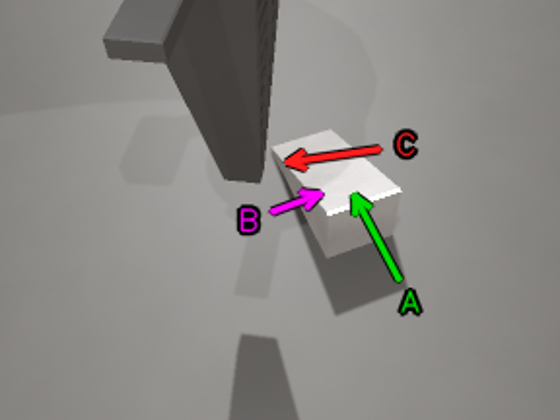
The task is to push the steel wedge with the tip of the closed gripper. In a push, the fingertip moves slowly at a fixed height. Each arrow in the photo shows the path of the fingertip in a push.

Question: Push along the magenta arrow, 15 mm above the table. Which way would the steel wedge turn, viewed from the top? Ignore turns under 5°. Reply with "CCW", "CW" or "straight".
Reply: straight
